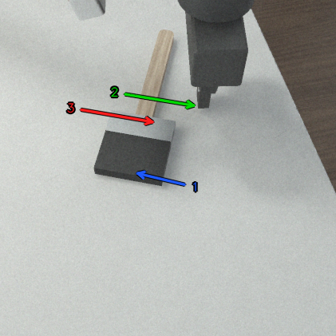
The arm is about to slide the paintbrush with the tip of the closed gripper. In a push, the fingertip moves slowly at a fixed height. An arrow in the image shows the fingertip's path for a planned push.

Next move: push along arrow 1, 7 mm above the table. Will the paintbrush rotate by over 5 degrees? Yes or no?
Yes
